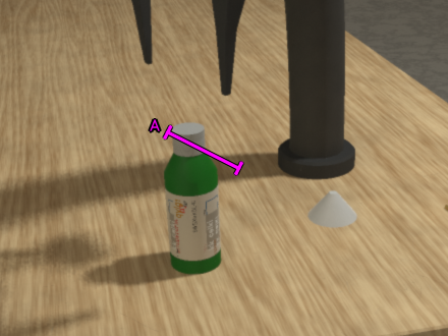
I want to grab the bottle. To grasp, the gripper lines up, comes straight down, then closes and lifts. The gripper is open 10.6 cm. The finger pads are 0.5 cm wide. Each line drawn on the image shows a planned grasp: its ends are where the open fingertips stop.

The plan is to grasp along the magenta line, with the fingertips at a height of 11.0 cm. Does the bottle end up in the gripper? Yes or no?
No
